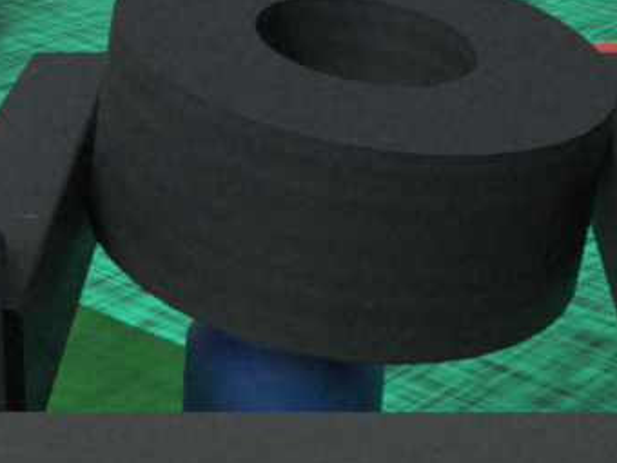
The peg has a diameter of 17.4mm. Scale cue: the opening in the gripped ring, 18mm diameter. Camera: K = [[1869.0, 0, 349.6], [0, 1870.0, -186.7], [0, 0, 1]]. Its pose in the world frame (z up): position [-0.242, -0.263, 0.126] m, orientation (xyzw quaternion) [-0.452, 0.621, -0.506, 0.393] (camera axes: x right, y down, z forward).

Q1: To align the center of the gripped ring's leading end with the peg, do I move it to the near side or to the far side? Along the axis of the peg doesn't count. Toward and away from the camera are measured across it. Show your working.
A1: Leading end at (333, 228), peg at (288, 316)
Gap along the axis ≈ 10.7 mm
Pushed straight on, it lands at (324, 352)
Its miss has a component of 33.5 px to the near side
Scale that way ≈ 4.98 px/mm
Offset = 33.5 / 4.98 = 6.7 mm
Answer: far side
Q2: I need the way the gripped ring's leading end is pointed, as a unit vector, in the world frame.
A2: [0.13, 0.16, -0.98]
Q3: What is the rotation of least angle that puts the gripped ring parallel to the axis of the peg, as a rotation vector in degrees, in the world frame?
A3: [-3, 8, 1]
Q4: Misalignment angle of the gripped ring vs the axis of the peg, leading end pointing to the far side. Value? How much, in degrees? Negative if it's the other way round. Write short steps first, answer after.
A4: If it were straight, the gripped ring would be seen about 69° from end-on
It's seen about 63° from end-on
Its tail end leans 69 - 63 = 6° to the near side, so its leading end points to the far side
Answer: 6
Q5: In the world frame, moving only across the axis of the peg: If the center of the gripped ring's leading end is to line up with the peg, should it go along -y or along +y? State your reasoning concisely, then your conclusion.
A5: Move right ≈ -3.3 mm, along [-0.29, -0.95, -0.10]
Move to the far side ≈ 6.7 mm, along [0.96, -0.29, -0.04]
y: -3.3 × -0.95 + 6.7 × -0.29 = 1.2 mm
Answer: +y
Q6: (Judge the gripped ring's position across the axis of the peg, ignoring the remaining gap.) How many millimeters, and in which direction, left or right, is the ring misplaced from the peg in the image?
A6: 3.3 mm, right
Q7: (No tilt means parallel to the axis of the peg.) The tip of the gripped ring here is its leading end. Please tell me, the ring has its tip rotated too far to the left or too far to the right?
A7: Too far to the left.
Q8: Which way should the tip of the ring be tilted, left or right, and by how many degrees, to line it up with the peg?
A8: Right, 5 degrees
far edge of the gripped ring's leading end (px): (340, 126)
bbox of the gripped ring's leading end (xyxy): [88, 120, 575, 367]
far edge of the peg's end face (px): (290, 286)
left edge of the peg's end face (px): (210, 311)
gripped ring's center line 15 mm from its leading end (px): (362, 60)
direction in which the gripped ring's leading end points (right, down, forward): [-0.16, 0.95, 0.25]
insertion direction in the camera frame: [-0.07, 0.99, 0.14]
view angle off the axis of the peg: 67°
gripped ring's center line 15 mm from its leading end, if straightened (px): (345, 51)
